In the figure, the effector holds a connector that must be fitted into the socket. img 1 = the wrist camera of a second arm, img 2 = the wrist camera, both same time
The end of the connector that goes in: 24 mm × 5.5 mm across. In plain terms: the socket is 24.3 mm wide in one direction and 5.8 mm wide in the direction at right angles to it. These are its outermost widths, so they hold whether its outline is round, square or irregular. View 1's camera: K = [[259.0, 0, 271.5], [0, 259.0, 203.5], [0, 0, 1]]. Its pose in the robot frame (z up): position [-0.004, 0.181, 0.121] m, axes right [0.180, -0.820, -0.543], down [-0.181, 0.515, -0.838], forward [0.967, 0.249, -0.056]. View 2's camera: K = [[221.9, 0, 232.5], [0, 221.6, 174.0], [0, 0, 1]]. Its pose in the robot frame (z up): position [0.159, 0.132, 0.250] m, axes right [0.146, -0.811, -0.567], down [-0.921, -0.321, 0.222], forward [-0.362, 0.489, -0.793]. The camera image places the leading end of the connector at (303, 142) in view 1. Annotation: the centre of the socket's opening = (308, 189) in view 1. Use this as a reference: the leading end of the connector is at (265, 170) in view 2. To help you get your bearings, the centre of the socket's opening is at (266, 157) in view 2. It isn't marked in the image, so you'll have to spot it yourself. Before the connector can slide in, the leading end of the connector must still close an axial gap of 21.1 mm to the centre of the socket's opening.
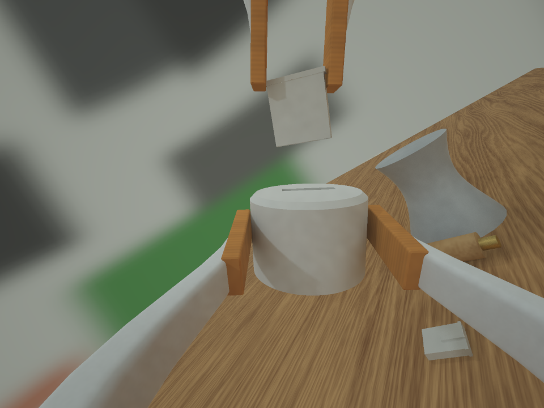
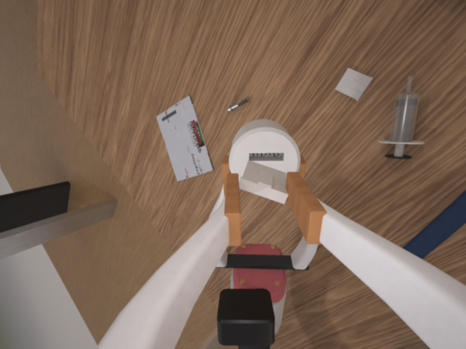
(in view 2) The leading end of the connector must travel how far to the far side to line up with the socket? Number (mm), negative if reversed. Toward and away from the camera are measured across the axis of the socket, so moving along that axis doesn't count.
-0.9

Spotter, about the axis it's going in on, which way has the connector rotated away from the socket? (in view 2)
Clockwise

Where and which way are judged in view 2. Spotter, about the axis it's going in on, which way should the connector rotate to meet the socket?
Counterclockwise

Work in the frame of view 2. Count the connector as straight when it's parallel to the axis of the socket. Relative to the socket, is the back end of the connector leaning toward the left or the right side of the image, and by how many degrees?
Toward the left side, 7 degrees

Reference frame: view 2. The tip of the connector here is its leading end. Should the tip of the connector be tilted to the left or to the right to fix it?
The tip should be tilted to the left.

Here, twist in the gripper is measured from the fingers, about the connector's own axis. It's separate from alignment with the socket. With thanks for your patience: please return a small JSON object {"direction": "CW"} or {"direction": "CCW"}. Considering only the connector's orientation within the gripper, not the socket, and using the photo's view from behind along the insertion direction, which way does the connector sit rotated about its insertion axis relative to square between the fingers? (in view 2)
{"direction": "CW"}
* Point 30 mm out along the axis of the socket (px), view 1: (307, 121)
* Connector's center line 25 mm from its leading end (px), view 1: (295, 82)
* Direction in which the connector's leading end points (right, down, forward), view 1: [0.17, 0.96, 0.23]
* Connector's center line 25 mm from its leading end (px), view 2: (262, 188)
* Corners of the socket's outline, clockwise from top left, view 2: (248, 153), (284, 152), (283, 160), (248, 160)
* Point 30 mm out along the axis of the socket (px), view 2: (270, 173)
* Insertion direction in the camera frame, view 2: [0.06, -0.39, 0.92]
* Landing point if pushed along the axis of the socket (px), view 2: (263, 158)
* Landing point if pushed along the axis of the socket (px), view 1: (304, 189)

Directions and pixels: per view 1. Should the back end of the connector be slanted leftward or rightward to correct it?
It should be slanted rightward.

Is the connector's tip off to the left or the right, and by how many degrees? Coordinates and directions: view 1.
The right, 7°

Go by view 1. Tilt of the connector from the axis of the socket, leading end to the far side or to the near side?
Far side

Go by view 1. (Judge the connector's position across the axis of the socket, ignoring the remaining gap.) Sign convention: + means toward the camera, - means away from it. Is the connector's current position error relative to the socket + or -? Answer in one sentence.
The error is +.

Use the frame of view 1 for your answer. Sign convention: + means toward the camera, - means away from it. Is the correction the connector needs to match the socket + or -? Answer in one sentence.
The correction is -.
